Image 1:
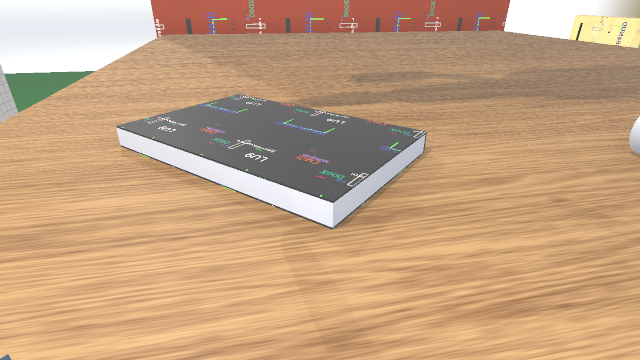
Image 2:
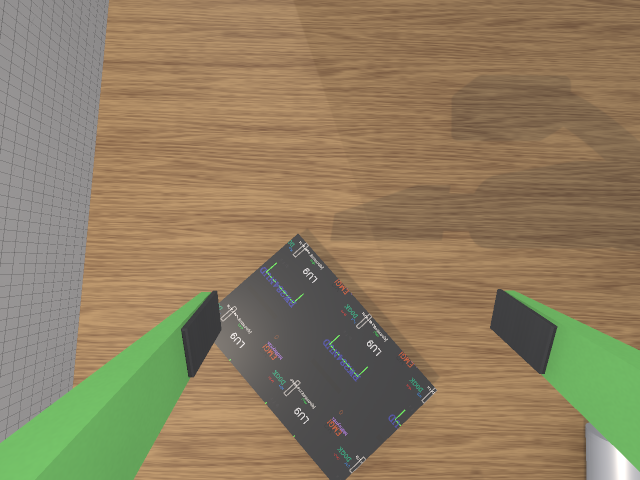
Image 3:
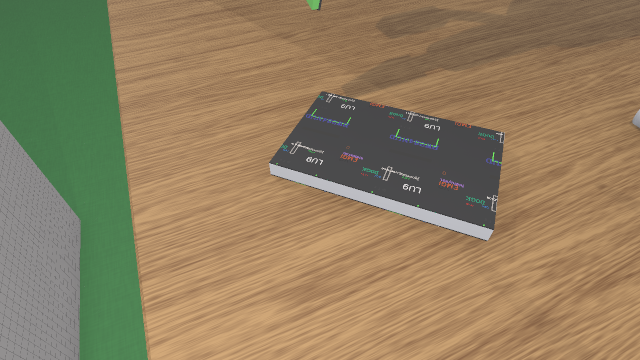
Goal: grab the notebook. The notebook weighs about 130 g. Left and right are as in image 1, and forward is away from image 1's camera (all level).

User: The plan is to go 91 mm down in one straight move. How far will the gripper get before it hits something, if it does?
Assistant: About 85 mm
